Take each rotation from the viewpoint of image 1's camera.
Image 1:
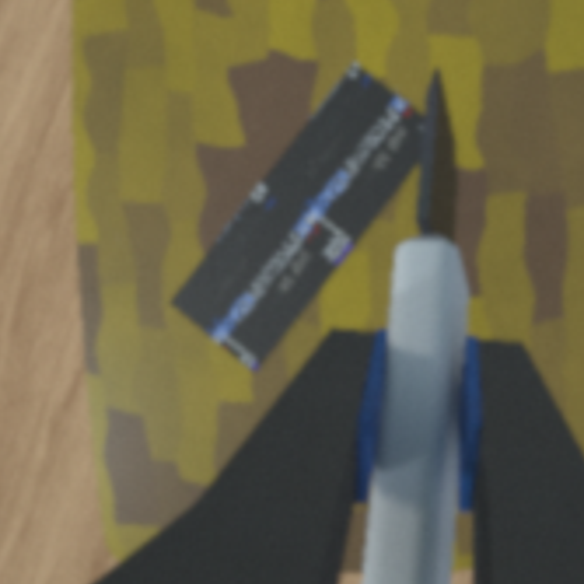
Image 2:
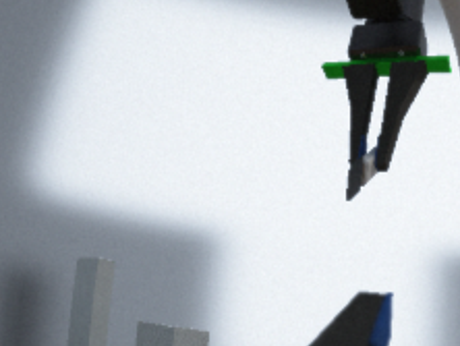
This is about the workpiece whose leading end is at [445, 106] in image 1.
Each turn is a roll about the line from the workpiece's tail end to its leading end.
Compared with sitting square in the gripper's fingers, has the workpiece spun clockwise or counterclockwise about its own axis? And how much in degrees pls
11° counterclockwise
